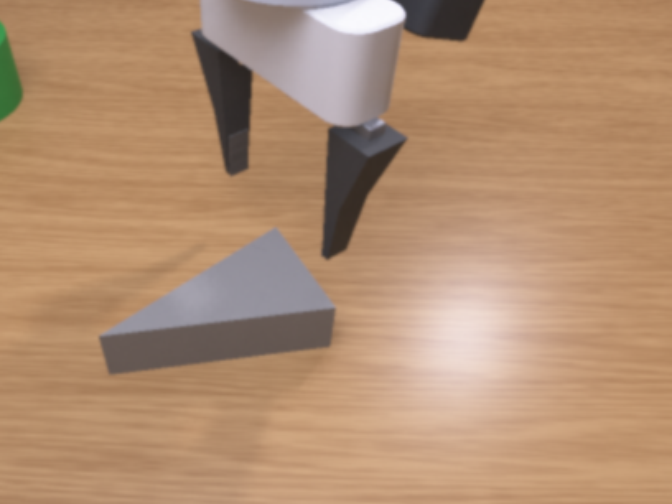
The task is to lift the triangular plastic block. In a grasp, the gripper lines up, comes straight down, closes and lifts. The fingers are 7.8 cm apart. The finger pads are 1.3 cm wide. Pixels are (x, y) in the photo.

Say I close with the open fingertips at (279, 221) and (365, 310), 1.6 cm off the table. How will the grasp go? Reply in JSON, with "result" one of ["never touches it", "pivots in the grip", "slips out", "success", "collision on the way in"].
{"result": "never touches it"}
